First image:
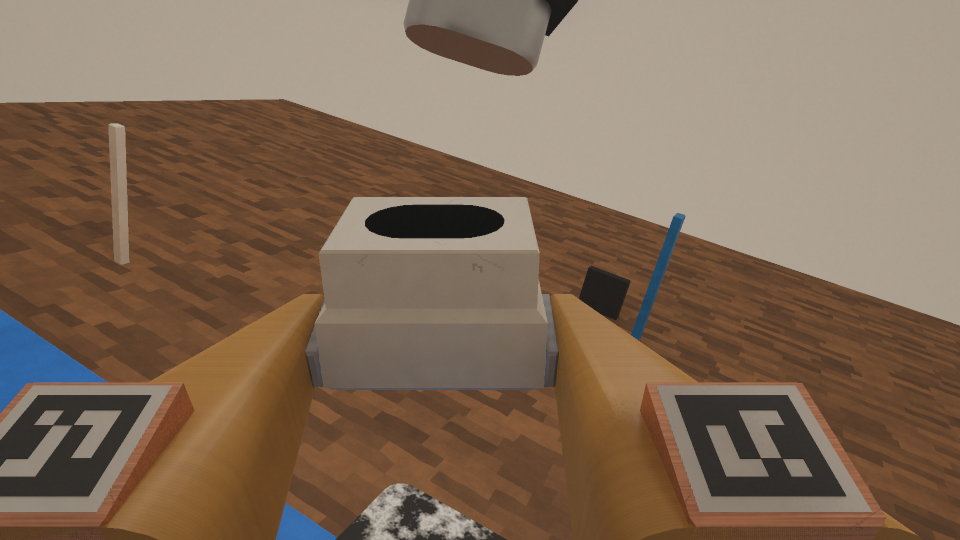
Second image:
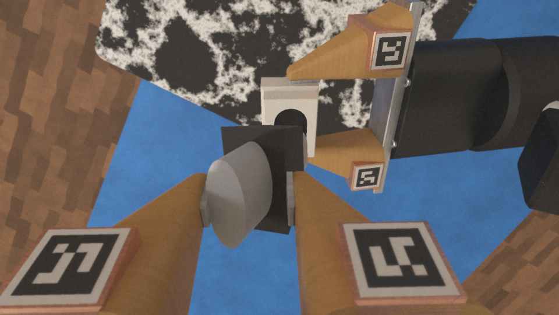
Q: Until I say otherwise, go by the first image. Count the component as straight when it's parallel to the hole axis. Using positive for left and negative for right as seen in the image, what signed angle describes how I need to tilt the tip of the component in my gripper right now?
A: -16°
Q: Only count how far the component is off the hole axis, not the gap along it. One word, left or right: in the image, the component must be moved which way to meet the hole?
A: left
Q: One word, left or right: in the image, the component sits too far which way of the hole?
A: right
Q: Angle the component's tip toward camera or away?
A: away
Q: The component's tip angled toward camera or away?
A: toward
